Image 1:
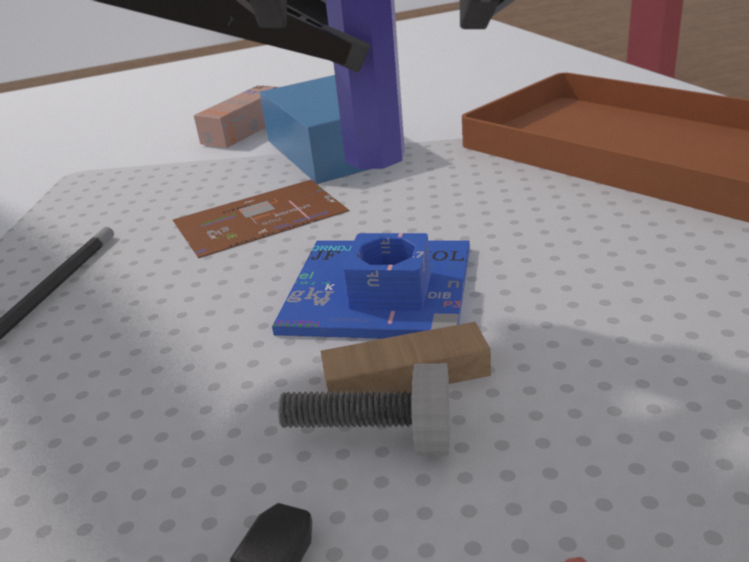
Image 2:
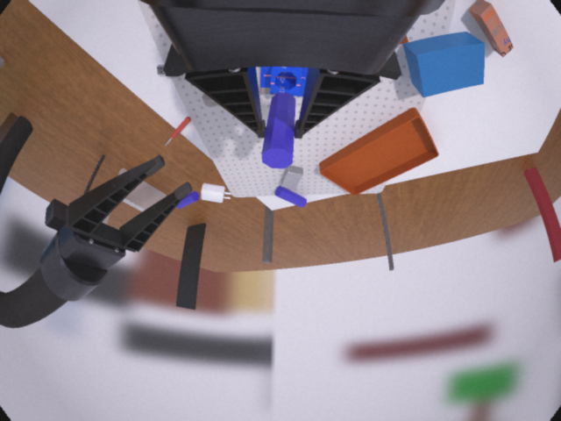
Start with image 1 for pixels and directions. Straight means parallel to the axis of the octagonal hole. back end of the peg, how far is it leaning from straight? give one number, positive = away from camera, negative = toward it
-3°
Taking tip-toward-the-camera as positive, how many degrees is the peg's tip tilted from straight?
-3 degrees
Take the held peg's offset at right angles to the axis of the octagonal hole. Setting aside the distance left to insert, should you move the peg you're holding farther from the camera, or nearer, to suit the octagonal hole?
Farther
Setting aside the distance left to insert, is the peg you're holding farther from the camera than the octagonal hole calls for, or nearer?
Nearer
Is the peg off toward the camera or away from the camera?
toward the camera
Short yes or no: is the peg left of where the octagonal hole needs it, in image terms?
Yes
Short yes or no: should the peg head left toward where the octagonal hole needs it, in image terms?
No
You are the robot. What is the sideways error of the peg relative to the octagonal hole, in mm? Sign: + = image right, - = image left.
-1 mm
